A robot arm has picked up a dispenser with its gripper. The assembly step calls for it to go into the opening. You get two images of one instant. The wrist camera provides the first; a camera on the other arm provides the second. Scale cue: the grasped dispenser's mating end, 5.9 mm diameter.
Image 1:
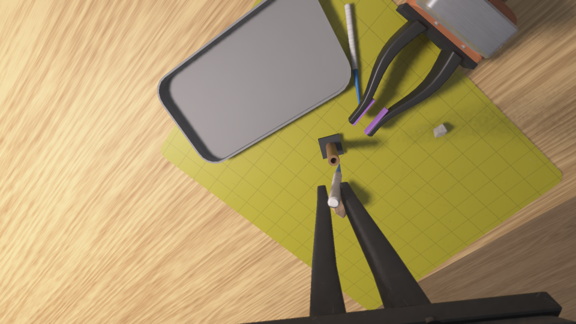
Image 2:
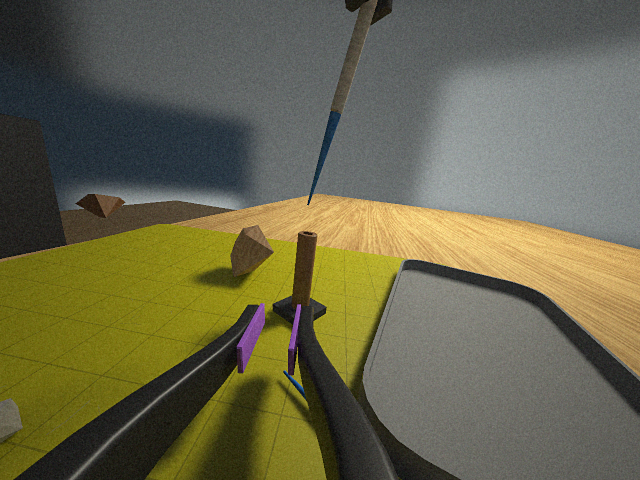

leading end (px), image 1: [339, 163]
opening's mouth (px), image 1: [333, 160]
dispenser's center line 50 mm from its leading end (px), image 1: [337, 175]
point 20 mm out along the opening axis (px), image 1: [335, 167]
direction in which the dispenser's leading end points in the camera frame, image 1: [0.22, -0.18, 0.96]
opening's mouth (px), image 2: [307, 233]
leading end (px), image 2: [308, 205]
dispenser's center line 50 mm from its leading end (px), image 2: [335, 114]
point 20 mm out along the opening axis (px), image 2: [311, 202]
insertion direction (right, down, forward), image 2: [-0.11, 0.95, 0.29]
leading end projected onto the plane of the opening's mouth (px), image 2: [304, 235]
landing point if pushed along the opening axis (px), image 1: [337, 158]
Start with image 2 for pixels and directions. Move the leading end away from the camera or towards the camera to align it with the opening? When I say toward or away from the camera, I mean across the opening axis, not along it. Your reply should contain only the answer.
away
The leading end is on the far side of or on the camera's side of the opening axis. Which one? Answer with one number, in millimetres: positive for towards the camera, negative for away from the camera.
5.0
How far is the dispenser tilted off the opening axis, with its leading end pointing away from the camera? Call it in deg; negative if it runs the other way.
4
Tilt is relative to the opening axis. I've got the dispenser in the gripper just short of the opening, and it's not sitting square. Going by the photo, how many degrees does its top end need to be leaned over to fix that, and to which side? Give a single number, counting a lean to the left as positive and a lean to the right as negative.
11°
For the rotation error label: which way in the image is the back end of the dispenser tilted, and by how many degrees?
Right, 11°
